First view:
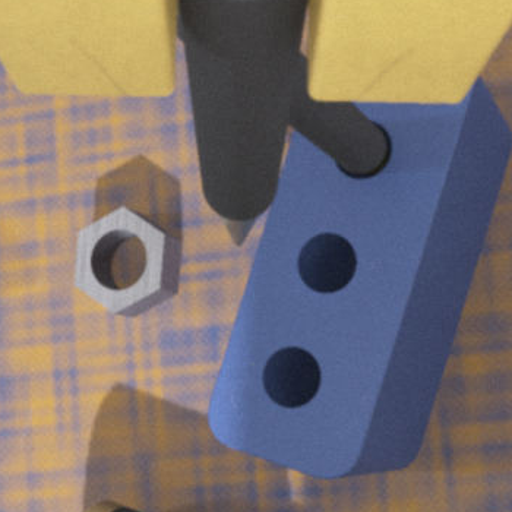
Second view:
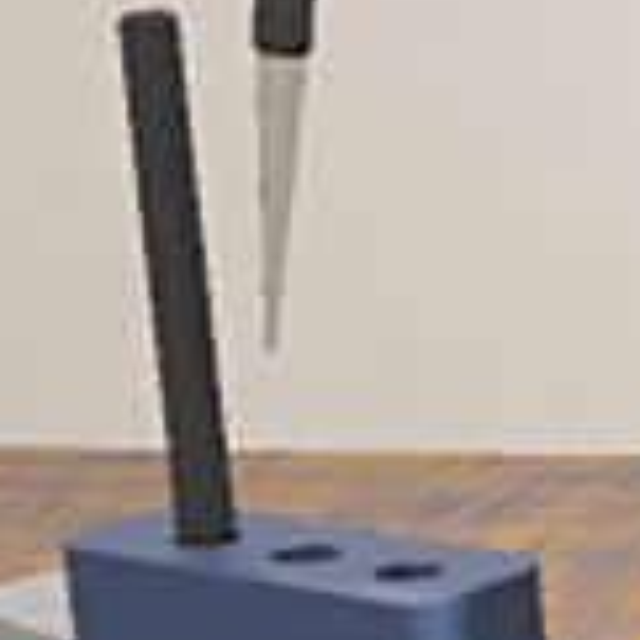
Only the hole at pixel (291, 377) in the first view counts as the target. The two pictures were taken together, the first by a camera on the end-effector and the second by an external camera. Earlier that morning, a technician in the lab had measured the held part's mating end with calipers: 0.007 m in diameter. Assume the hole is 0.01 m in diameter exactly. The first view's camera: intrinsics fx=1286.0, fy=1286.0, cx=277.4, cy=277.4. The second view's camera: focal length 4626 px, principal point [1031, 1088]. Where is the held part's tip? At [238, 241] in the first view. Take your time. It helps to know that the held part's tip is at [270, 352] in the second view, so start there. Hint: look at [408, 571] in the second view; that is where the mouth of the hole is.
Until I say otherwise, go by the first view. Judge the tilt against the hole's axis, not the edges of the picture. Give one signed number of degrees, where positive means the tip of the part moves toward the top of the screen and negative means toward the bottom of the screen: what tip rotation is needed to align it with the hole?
6
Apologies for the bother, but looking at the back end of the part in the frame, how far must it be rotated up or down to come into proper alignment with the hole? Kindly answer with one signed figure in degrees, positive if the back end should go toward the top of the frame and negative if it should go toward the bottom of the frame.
-6°
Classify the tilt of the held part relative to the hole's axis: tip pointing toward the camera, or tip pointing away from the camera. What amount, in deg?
away, 18°
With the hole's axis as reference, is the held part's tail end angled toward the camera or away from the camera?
toward
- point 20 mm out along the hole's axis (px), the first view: [252, 371]
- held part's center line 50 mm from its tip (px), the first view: [240, 166]
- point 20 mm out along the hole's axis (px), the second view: [394, 427]
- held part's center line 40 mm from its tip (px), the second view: [282, 54]
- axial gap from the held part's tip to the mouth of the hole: 30 mm
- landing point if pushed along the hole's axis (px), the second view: [292, 564]
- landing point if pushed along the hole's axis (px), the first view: [297, 266]
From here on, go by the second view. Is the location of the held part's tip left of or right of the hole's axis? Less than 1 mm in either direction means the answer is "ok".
left
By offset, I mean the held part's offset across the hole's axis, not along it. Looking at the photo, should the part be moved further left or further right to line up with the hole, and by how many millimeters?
Further right, 16 mm
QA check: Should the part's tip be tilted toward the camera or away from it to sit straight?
The tip should be tilted 18° away from the camera.
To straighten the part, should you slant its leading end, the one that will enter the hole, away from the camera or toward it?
away
